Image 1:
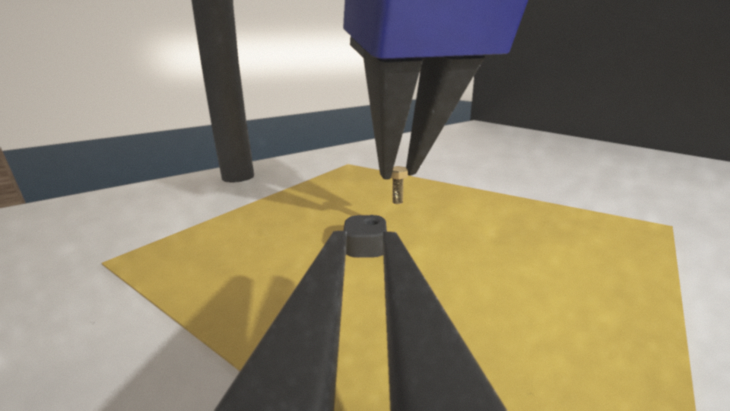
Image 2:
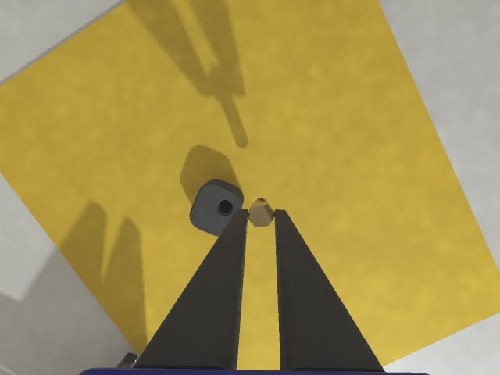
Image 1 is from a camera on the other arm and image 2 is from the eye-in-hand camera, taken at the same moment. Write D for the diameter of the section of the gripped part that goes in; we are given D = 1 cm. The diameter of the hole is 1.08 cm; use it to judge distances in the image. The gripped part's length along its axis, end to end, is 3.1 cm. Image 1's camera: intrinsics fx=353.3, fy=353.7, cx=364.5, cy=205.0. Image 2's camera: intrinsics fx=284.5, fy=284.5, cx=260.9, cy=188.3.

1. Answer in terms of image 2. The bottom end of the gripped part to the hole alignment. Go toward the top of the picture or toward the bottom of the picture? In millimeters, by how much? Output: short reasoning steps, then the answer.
Tip at [261, 204], hole at [225, 207]
Gap along the axis ≈ 10.0 mm
Pushed straight in, it lands at [261, 200]
Its miss has a component of 6.5 px toward the top of the picture
Scale that way ≈ 1.26 px/mm
Offset = 6.5 / 1.26 = 5.2 mm
Answer: down, 5.2 mm

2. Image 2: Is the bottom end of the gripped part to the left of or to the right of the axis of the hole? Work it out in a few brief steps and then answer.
Tip at [261, 204], hole at [225, 207]
Gap along the axis ≈ 10.0 mm
Pushed straight in, it lands at [261, 200]
Its miss has a component of 36.2 px right
Scale that way ≈ 1.3 px/mm
Offset = 36.2 / 1.3 = 27.8 mm
Answer: right

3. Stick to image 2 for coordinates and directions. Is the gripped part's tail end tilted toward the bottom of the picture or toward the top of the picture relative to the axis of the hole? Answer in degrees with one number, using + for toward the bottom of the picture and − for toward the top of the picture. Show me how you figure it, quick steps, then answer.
Tip at [261, 204]
30 mm back along its center line: [261, 215]
If it were straight, that would be at [260, 215]
The difference has a component of 0.0 px toward the bottom of the picture
At about 1.52 px/mm, that's 0.0 / 1.52 = 0.0 mm
Its tail end leans asin(0.0 / 30) = 0° that way
Answer: 0

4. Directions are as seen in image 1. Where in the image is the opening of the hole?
[371, 221]

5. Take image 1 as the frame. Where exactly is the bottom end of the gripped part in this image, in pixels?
[397, 202]

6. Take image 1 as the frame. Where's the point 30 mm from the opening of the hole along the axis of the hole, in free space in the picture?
[370, 188]

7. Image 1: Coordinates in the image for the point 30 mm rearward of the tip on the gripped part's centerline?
[398, 170]

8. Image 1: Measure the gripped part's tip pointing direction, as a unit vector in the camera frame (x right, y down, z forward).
[0.02, 0.92, 0.40]

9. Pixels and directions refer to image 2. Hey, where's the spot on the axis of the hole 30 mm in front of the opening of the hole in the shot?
[219, 218]

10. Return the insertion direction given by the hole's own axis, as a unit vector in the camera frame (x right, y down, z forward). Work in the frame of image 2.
[0.00, -0.19, 0.98]

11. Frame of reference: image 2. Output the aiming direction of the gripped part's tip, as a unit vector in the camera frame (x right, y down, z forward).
[0.00, -0.19, 0.98]

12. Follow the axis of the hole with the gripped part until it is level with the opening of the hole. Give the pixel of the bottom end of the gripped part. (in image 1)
[397, 212]

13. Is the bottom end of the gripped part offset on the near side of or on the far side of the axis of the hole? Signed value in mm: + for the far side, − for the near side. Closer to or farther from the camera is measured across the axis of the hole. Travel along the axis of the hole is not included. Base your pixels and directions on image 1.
17.2
